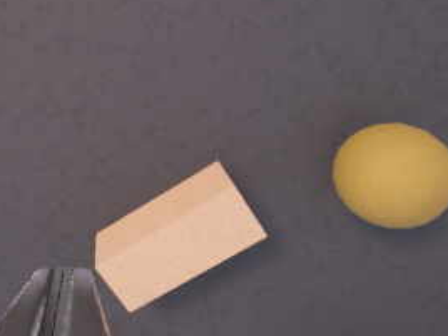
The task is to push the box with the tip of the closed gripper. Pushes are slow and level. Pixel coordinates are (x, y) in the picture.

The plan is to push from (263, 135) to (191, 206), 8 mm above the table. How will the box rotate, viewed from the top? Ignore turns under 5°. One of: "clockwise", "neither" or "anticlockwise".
neither
